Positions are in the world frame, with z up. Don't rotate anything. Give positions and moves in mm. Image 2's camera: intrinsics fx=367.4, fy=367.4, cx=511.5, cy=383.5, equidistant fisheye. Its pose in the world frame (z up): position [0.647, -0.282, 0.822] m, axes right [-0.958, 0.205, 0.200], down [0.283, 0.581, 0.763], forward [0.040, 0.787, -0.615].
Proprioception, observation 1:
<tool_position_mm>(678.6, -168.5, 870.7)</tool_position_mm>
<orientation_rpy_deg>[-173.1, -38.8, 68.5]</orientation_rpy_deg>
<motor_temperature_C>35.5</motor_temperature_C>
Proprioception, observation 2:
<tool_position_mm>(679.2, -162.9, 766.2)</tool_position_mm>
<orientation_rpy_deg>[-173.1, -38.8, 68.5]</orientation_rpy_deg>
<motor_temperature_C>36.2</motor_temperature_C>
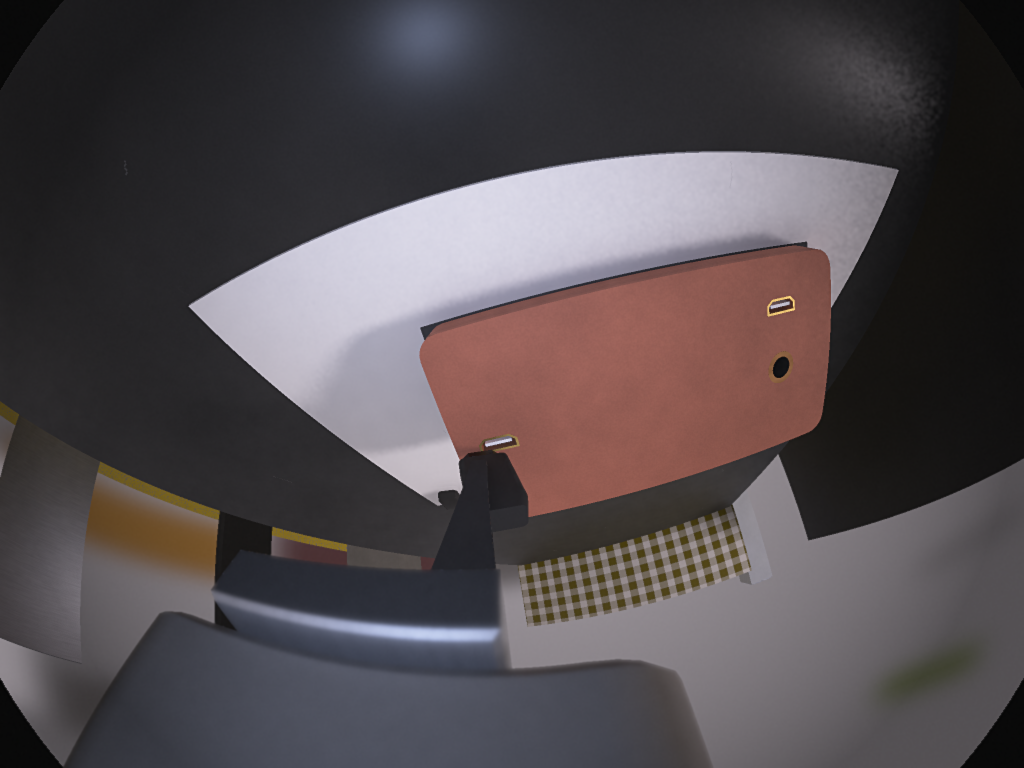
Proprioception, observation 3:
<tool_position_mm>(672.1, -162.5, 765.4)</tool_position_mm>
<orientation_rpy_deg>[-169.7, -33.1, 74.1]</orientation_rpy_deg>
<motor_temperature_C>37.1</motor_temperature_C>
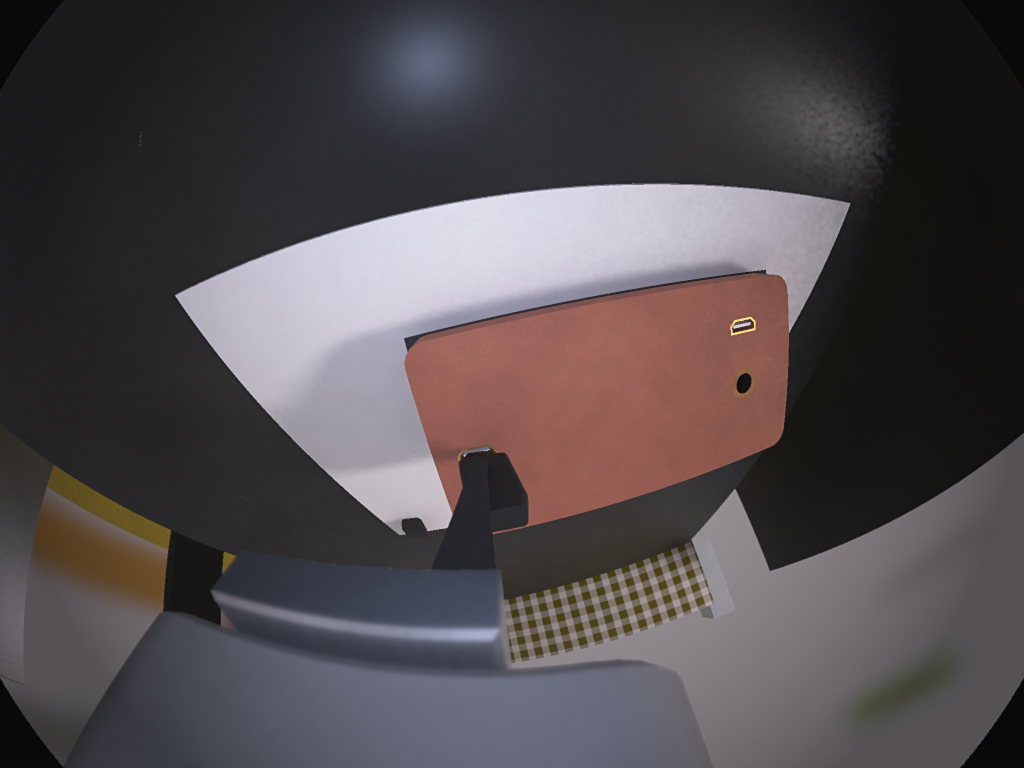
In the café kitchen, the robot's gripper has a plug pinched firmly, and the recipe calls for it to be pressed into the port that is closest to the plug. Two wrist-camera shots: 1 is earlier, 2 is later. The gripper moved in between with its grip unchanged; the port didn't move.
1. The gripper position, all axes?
(672.1, -162.5, 765.4)

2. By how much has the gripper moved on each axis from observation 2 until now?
(-7.1, 0.4, -0.8)
